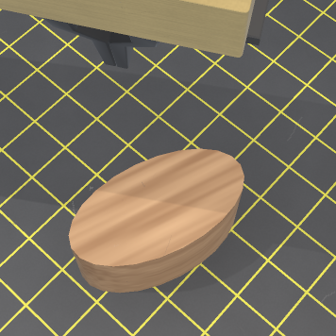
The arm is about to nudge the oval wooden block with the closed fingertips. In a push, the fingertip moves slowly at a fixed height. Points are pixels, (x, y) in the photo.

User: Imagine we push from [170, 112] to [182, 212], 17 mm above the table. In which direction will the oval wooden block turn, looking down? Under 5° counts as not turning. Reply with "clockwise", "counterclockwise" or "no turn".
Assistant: clockwise
